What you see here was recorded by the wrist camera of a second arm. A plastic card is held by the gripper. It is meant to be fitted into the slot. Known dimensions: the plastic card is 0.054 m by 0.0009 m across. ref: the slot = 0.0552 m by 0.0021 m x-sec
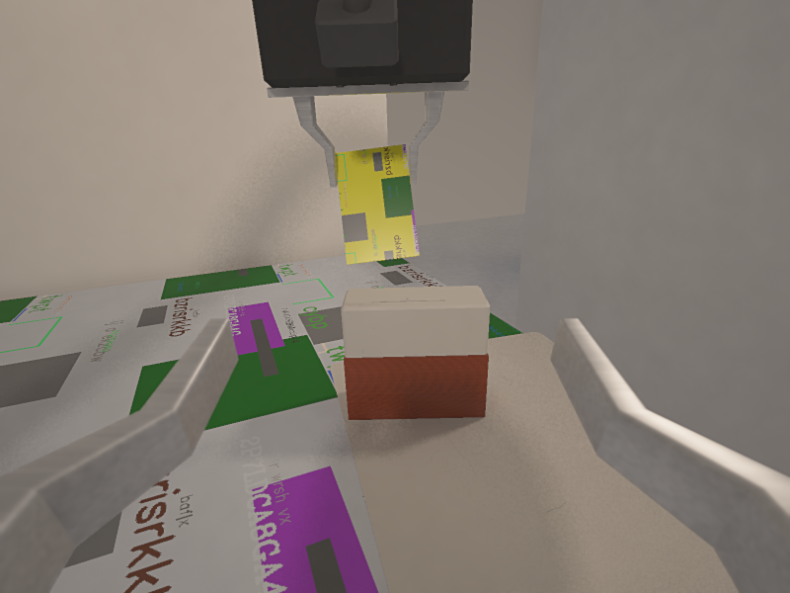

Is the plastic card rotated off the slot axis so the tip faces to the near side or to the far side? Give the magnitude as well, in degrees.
Near side, 27.0°

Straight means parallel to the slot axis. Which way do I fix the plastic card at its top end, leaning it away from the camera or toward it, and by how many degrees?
Toward the camera, 27.0°

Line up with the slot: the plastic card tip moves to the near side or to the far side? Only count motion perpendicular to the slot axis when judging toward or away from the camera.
Near side

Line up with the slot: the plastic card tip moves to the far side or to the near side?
Near side

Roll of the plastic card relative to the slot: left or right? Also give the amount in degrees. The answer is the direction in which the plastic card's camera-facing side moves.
0.0°

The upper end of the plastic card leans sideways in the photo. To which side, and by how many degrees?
Left, 5.2°

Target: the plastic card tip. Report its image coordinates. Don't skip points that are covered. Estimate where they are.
[383, 260]

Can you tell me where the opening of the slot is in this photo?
[407, 300]

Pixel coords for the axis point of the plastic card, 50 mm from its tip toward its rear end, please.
[375, 194]

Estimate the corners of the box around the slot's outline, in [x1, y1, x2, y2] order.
[371, 299, 444, 302]

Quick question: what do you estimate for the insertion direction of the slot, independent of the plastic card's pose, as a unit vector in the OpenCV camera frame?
[0.03, 0.93, 0.37]

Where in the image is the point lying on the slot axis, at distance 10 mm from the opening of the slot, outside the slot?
[407, 288]

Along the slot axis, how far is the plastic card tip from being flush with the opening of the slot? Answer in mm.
30.2 mm

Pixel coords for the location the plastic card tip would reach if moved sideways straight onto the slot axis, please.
[407, 262]

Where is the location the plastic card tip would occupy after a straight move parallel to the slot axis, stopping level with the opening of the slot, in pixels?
[384, 298]
